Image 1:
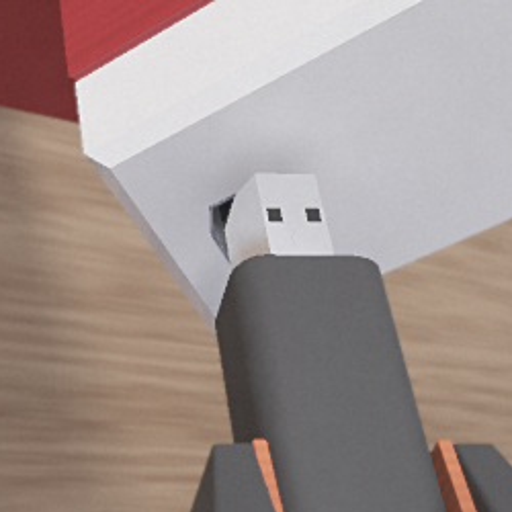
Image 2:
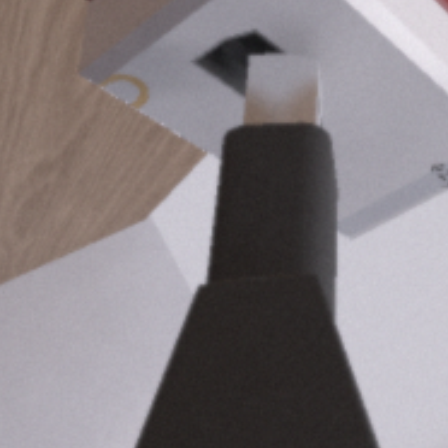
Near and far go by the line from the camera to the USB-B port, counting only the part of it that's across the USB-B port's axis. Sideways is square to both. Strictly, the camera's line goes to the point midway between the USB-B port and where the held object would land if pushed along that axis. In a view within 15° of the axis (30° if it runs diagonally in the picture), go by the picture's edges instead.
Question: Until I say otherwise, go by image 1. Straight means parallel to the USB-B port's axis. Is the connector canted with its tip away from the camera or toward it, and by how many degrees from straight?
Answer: Tip toward the camera, 4.1°

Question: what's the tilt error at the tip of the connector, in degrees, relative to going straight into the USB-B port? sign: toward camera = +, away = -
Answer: +4.1°

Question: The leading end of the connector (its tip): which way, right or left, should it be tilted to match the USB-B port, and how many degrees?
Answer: Left, 2.3°

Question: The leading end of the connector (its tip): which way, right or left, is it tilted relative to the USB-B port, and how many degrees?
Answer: Right, 2.3°

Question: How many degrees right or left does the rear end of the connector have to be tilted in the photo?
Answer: 2.3° right.

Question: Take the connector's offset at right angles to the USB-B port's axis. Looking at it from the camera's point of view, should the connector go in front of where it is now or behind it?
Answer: behind

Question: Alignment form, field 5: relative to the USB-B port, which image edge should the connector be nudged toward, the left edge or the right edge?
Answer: Left edge

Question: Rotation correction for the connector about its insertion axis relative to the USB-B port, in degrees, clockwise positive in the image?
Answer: -35.7
